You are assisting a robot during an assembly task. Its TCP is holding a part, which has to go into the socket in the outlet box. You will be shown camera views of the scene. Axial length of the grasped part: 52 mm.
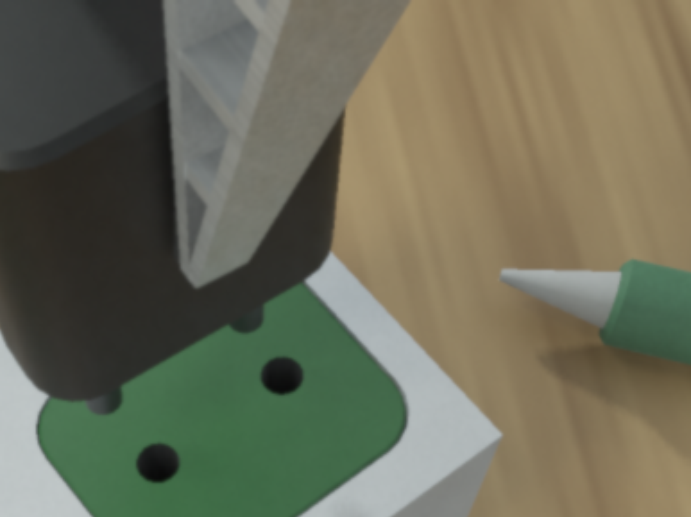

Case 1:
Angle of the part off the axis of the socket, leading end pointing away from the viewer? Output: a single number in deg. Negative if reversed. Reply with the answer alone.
-1.1
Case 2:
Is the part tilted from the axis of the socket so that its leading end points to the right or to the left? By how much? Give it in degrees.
0.2° right
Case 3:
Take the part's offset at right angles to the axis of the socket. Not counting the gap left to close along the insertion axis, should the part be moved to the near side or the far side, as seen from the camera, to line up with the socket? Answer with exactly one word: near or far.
near
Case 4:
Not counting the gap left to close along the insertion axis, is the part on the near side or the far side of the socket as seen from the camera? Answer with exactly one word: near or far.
far
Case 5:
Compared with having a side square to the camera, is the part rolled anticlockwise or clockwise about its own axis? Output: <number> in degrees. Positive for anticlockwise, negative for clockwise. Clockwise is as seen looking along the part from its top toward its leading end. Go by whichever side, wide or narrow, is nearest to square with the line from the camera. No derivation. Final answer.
25.7
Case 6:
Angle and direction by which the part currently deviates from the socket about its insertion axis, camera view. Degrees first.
5.1° clockwise
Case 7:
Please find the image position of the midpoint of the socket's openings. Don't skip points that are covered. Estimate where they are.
(220, 419)
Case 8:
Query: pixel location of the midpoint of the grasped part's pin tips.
(175, 359)
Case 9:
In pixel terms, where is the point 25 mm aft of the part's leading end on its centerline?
(159, 222)
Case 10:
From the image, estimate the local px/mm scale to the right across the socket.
8.2
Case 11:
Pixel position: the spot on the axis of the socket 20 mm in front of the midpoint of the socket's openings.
(216, 332)
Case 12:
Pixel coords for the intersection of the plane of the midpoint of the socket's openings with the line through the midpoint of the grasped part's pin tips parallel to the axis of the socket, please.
(180, 404)
